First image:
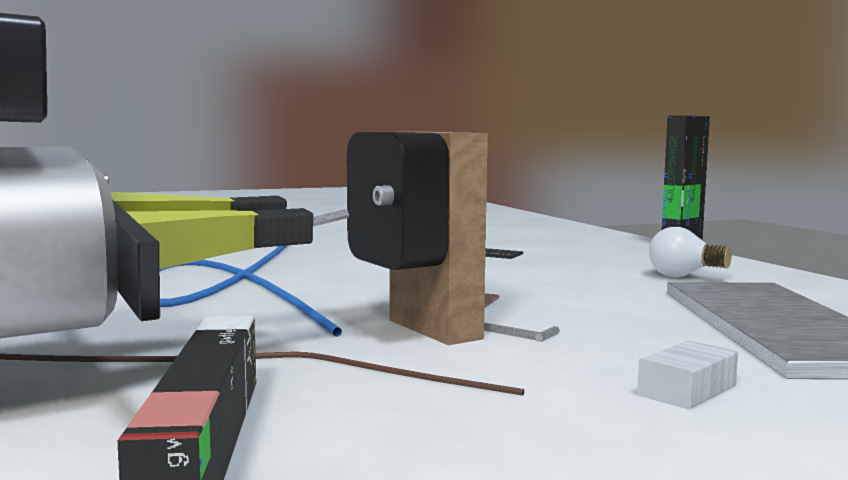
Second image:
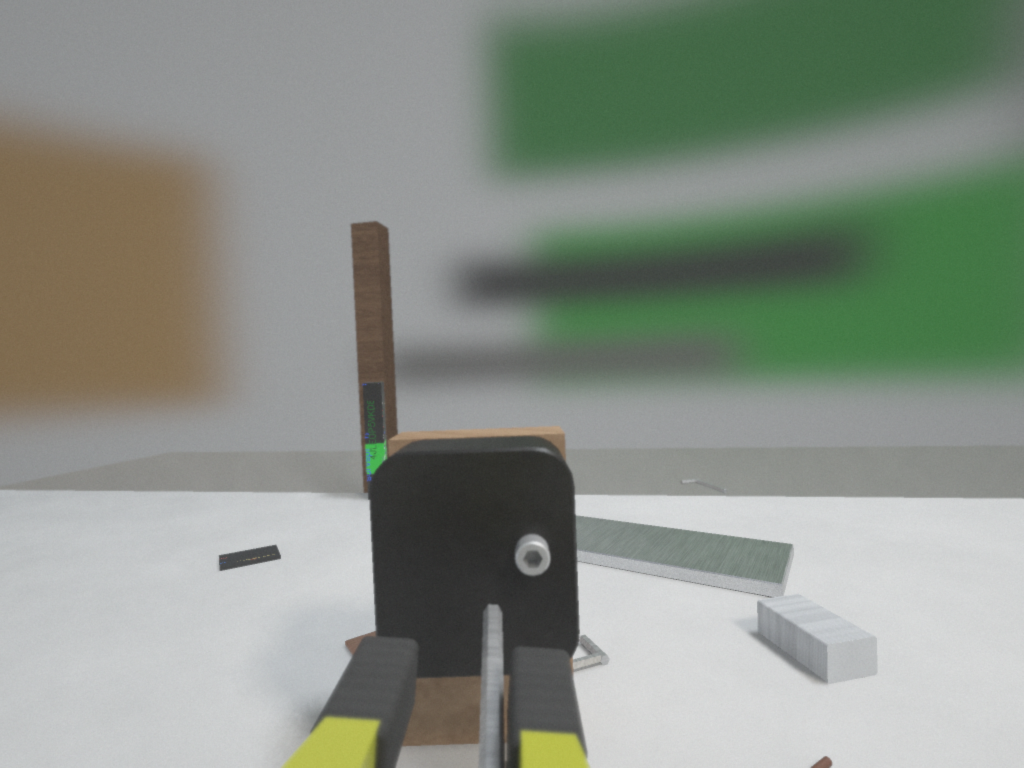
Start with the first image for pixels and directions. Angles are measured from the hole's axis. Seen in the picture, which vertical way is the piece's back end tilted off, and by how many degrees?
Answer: Down, 9°
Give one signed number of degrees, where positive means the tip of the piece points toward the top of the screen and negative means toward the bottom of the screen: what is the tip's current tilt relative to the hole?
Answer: 9
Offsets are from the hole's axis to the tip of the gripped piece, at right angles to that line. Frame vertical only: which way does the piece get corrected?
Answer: Toward the top
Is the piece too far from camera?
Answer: Yes
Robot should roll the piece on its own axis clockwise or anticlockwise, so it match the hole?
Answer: anticlockwise
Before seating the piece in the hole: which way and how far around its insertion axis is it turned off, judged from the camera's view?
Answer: clockwise 6°
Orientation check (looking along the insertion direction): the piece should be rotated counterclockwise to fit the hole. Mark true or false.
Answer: True
